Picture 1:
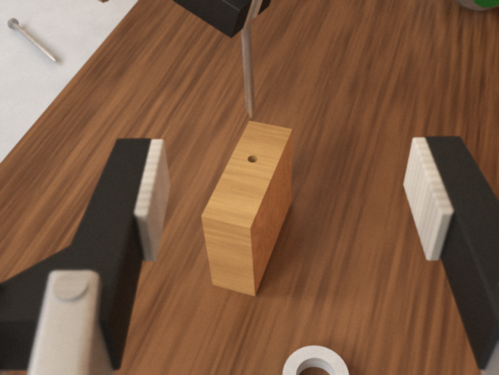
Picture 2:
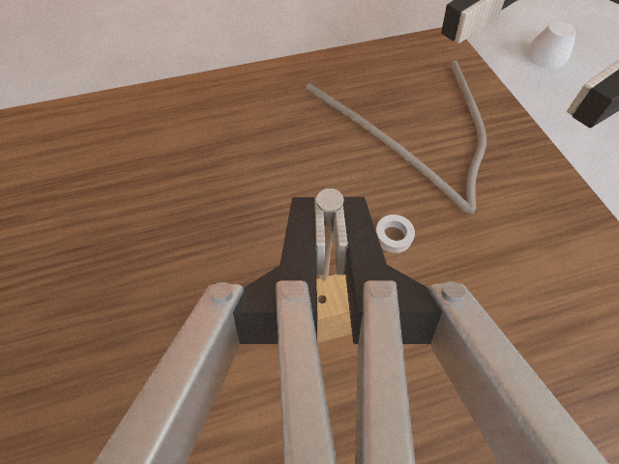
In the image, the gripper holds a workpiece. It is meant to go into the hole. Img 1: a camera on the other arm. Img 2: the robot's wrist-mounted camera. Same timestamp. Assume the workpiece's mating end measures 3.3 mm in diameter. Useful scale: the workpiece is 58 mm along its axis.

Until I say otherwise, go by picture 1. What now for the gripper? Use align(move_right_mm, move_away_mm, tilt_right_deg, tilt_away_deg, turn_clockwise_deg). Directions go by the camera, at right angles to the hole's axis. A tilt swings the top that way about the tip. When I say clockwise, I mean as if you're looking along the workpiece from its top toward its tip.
align(-0.2, 0.0, 0, 0, 0)
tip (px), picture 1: [250, 117]
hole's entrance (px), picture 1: [252, 158]
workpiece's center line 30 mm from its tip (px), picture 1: [247, 48]
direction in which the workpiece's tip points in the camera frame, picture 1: [0.04, 0.67, 0.74]
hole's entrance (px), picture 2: [322, 299]
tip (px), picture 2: [323, 281]
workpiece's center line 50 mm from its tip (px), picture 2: [328, 215]
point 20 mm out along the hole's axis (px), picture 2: [323, 282]
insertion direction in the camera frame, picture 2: [0.01, 0.50, 0.86]
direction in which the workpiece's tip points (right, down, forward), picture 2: [0.02, 0.50, 0.86]
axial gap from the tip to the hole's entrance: 21 mm
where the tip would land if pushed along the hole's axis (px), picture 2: [322, 298]
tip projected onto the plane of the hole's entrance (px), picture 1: [253, 159]

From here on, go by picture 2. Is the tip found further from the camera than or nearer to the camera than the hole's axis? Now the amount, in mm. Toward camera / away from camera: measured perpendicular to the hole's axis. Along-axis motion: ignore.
0 mm

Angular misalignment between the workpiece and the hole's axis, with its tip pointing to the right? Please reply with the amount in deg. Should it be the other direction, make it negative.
0
